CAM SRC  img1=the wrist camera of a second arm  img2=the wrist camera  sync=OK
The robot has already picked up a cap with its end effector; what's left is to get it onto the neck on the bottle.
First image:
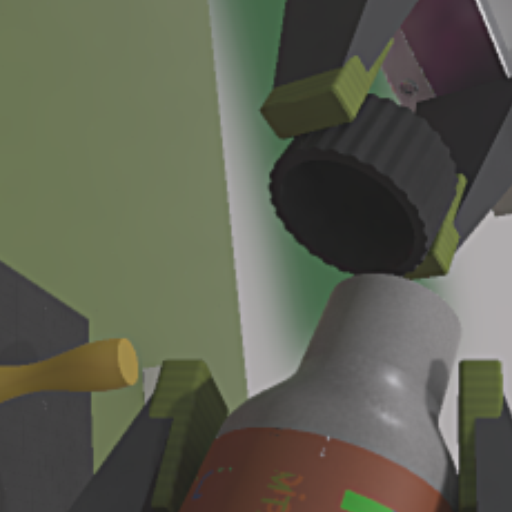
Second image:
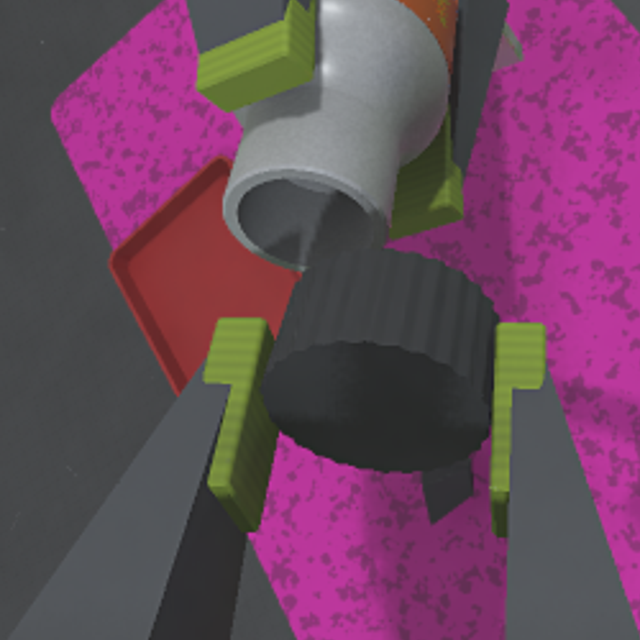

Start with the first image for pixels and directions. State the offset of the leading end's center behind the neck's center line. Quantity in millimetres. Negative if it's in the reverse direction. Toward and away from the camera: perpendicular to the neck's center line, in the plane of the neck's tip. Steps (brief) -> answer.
The first image: leading end at (346, 219), neck at (395, 318)
The second image: leading end at (396, 323), neck at (306, 225)
Let g be the gap along the axis, d the offset away from the first image's camera, and s the offset to the right in the first image
s ≈ -15.4 mm
In the first image it looks 14.5 mm out along the axis: 0.82 g - 0.58 d - 0.04 s = 14.5
In the second image it looks 11.5 mm out along the axis: 0.77 g + 0.57 d - 0.29 s = 11.5
Solving: g = 13.1 mm, d = -5.4 mm
Final answer: -5.4
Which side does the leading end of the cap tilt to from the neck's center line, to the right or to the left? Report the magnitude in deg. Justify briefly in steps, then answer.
Leading end at (346, 219)
10 mm back along its center line: (368, 185)
If it were straight, that would be at (362, 184)
The difference has a component of 5.3 px to the right
At about 5.18 px/mm, that's 5.3 / 5.18 = 1.0 mm
Its rear end leans asin(1.0 / 10) = 6° that way, so its leading end points to the left
Final answer: 6° left
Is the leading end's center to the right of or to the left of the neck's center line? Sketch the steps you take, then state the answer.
Leading end at (346, 219), neck at (395, 318)
Gap along the axis ≈ 13.2 mm
Pushed straight on, it lands at (323, 270)
Its miss has a component of 85.2 px to the left
Scale that way ≈ 5.54 px/mm
Offset = 85.2 / 5.54 = 15.4 mm
Final answer: Left
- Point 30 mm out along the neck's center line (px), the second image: (269, 392)
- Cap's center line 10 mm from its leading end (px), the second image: (385, 375)
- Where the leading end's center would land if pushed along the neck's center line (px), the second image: (404, 256)
